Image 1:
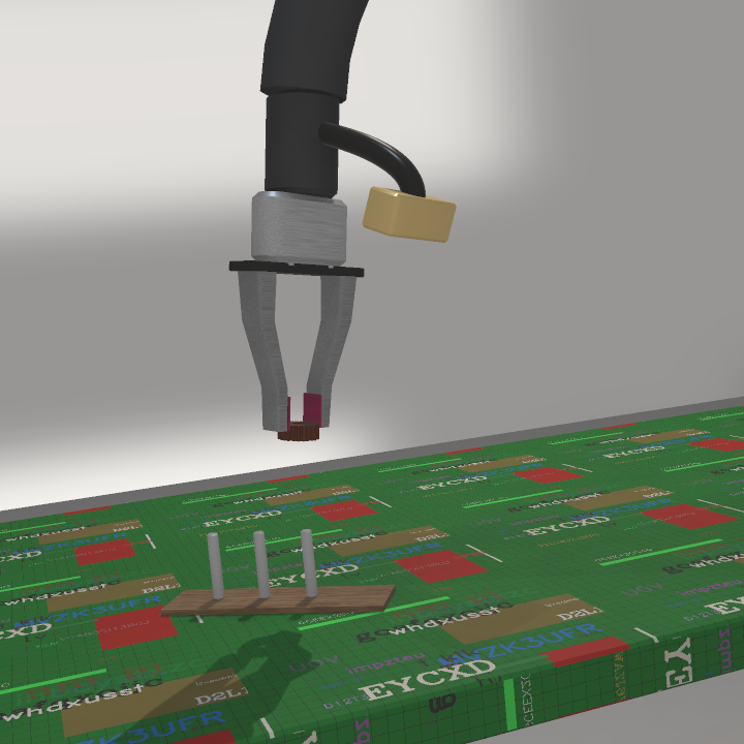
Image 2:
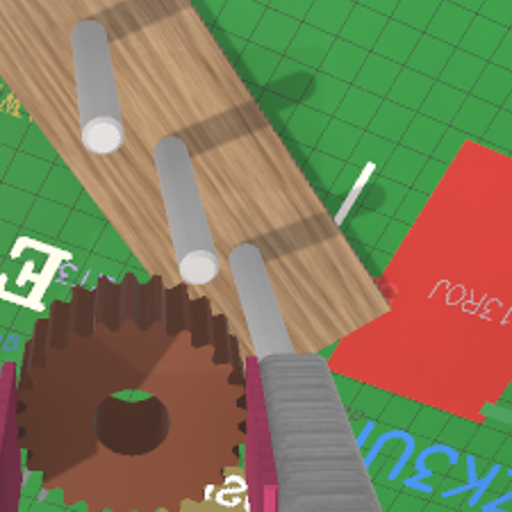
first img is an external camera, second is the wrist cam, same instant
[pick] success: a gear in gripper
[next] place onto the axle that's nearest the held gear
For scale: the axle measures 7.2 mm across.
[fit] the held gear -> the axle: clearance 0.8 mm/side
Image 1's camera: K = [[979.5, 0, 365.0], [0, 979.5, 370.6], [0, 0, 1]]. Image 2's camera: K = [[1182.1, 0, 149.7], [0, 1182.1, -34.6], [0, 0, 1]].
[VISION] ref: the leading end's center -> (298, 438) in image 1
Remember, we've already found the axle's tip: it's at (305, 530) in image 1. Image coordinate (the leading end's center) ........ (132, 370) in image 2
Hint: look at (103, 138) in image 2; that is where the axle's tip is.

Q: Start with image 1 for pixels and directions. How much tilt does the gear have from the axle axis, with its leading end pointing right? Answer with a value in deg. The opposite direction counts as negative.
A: -6.7
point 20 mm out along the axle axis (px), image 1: (302, 499)
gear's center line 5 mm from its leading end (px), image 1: (298, 430)
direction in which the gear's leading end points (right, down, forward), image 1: [-0.02, 1.00, 0.06]
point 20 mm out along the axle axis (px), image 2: (112, 201)
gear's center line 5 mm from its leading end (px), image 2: (132, 396)
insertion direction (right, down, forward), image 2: [-0.11, -0.34, 0.93]
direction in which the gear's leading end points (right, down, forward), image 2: [-0.01, -0.28, 0.96]
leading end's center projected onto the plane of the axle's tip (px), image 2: (99, 135)
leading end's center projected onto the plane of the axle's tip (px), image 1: (307, 529)
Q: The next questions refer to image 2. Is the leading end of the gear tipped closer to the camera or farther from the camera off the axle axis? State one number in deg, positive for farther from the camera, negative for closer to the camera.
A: +4.5
